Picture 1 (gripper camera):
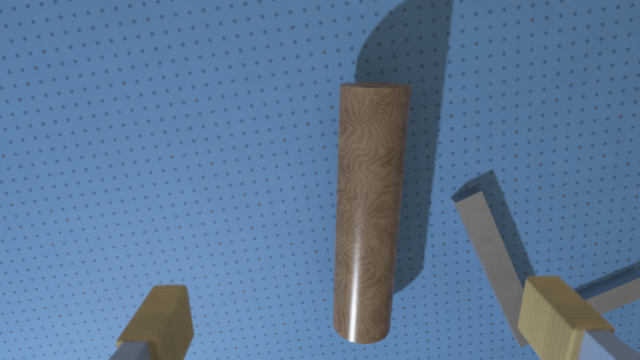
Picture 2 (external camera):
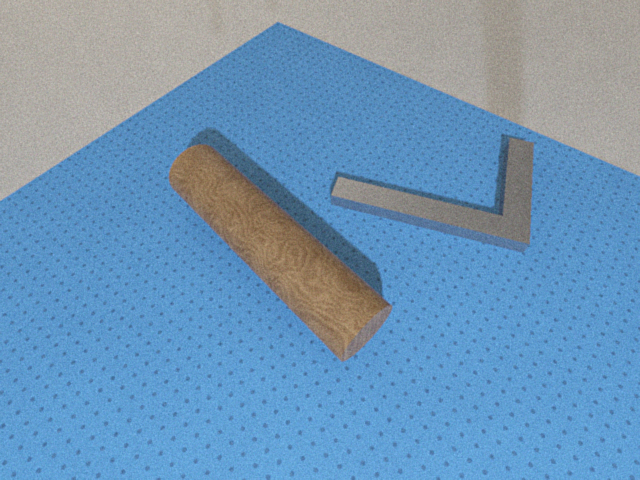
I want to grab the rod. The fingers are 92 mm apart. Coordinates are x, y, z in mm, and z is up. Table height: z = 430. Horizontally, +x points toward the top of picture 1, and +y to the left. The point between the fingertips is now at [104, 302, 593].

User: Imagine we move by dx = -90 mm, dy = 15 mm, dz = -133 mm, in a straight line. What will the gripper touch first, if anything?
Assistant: The rod

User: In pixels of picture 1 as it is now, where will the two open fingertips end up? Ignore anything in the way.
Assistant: [242, 295] and [377, 292]

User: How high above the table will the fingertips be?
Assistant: 30 mm
